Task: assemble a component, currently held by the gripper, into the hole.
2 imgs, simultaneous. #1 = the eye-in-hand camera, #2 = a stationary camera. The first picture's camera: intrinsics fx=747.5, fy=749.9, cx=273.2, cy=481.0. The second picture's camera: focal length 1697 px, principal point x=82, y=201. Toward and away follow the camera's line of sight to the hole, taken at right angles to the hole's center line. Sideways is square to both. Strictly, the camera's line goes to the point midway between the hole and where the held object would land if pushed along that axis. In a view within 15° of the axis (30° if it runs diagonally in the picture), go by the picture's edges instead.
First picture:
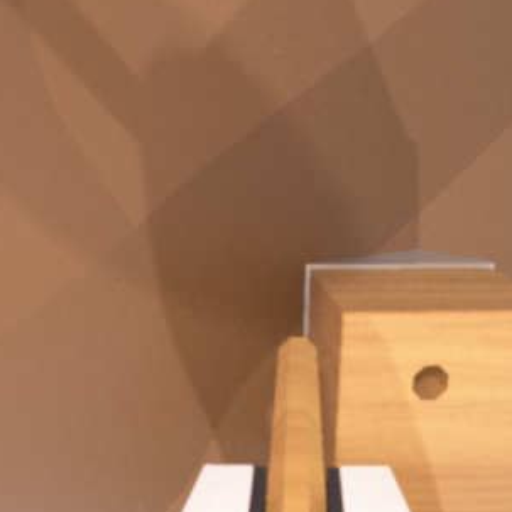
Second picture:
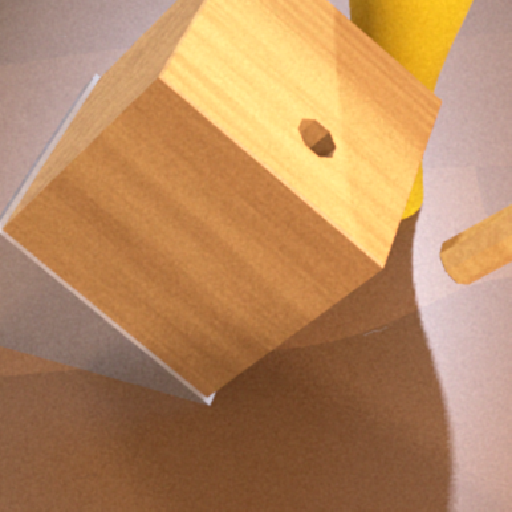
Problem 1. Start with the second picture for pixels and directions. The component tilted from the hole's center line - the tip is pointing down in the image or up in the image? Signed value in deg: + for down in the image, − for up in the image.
-6
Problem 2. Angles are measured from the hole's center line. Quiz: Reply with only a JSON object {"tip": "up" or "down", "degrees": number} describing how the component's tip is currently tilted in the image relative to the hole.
{"tip": "up", "degrees": 6}
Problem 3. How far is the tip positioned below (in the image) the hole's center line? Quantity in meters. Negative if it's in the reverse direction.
0.0330
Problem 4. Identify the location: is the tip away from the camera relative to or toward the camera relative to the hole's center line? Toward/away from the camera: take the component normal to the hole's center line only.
Away
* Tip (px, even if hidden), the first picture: x=297, y=355
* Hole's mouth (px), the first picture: x=430, y=383
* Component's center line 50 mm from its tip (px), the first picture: x=296, y=456
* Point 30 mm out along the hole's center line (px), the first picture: x=473, y=432
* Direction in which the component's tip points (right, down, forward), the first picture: [0.03, -0.47, 0.88]
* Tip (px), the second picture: x=453, y=264
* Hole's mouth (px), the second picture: x=317, y=137
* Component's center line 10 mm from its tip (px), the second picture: x=498, y=240
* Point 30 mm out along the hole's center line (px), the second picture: x=430, y=42
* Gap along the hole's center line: 0.0043 m
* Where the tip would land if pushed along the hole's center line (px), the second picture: x=437, y=276
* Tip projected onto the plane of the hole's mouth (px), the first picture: x=295, y=349
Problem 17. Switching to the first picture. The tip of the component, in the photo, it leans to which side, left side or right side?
right
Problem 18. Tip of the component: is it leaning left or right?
Right.
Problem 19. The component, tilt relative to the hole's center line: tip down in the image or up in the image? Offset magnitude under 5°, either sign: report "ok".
ok
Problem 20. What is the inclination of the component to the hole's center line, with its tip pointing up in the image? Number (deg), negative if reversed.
2
